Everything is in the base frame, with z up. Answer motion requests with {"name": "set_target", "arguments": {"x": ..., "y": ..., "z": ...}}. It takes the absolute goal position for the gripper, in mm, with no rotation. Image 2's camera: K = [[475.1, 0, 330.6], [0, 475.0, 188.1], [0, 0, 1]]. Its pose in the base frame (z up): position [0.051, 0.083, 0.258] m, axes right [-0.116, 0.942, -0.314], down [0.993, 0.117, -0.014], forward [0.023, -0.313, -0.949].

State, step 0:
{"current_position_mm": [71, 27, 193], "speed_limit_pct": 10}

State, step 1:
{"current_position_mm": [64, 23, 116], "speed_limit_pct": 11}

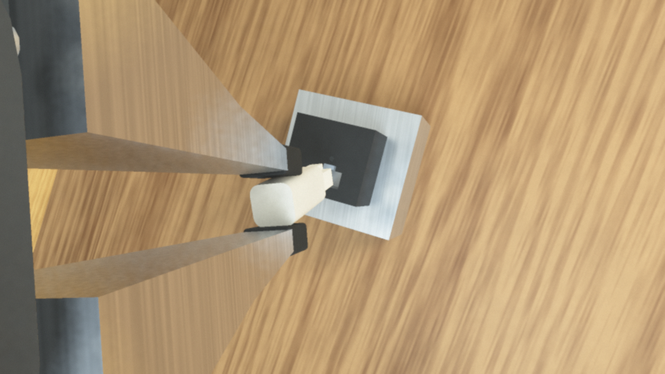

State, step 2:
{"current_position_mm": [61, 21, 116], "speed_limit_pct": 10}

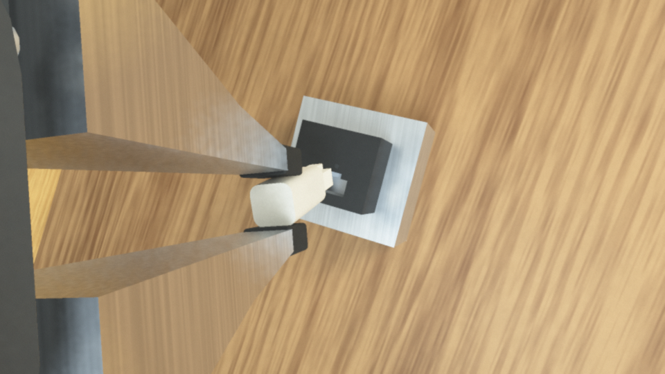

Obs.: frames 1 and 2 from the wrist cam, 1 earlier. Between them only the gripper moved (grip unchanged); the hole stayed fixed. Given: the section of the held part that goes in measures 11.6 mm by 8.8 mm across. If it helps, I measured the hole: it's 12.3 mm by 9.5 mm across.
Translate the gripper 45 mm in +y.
{"name": "set_target", "arguments": {"x": 61, "y": 66, "z": 116}}
